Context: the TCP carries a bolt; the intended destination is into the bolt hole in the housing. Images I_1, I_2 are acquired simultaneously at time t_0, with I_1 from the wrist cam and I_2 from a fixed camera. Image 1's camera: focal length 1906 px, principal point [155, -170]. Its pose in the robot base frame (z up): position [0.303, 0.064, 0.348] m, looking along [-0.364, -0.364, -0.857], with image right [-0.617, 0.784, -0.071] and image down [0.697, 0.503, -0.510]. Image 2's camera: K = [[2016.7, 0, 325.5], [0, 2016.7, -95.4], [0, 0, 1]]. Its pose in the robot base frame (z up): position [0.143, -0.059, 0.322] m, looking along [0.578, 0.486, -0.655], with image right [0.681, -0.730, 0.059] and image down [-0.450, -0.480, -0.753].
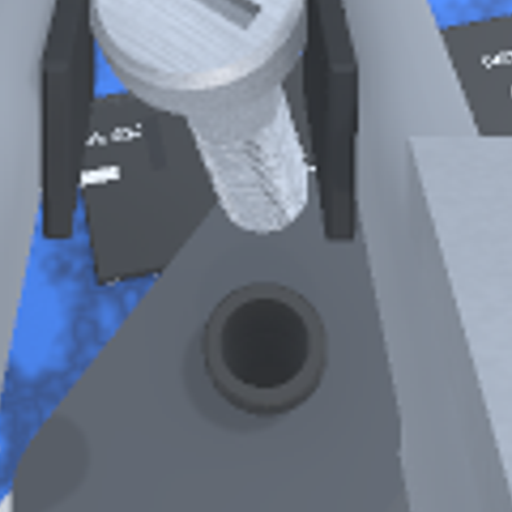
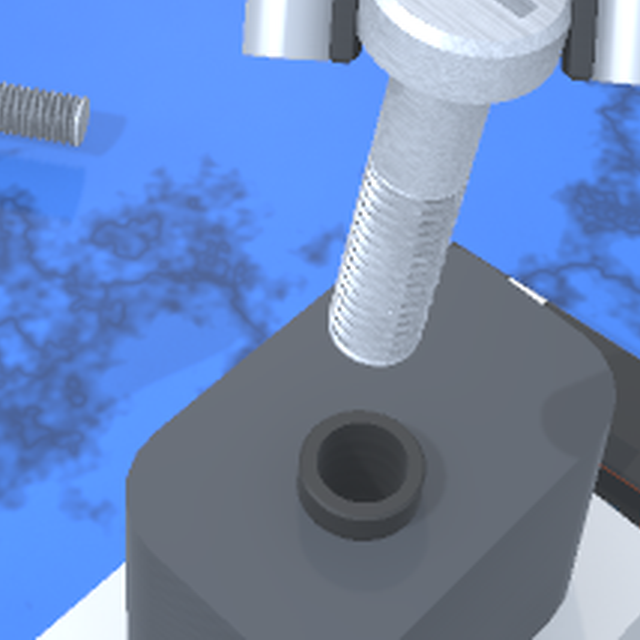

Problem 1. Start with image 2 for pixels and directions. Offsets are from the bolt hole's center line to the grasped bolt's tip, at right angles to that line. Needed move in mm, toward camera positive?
-6.9 mm
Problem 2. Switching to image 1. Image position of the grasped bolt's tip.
[263, 189]
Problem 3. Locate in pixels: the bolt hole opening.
[264, 342]
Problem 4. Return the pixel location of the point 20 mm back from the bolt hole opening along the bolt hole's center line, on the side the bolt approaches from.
[260, 292]
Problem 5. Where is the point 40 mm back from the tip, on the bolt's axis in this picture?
[212, 37]
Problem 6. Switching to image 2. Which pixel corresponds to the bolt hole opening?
[362, 462]
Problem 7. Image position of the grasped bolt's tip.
[373, 329]
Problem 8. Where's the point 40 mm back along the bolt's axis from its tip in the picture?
[447, 64]
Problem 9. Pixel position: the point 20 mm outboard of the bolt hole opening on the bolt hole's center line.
[375, 359]
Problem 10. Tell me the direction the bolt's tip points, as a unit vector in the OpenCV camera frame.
[-0.15, 0.74, 0.65]
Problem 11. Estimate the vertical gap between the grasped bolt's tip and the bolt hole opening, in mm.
34.4 mm
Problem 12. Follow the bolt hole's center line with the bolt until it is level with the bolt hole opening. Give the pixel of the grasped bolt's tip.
[351, 512]
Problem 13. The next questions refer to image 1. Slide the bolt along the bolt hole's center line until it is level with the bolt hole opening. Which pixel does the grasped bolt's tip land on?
[269, 287]
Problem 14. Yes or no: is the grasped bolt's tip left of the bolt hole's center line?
no
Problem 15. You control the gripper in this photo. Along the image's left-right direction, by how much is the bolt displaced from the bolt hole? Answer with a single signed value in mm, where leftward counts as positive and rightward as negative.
-1.1 mm
